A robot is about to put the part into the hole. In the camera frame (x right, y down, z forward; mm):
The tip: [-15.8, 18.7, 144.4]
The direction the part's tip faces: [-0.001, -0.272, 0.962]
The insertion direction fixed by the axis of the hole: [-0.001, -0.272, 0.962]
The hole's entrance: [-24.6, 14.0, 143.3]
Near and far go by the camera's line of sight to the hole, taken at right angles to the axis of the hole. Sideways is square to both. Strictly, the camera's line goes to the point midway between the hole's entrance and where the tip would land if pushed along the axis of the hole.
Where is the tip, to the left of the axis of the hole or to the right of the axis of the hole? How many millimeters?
10 mm right

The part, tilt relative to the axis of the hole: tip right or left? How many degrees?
0°

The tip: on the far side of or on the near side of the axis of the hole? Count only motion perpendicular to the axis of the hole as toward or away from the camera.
Far side
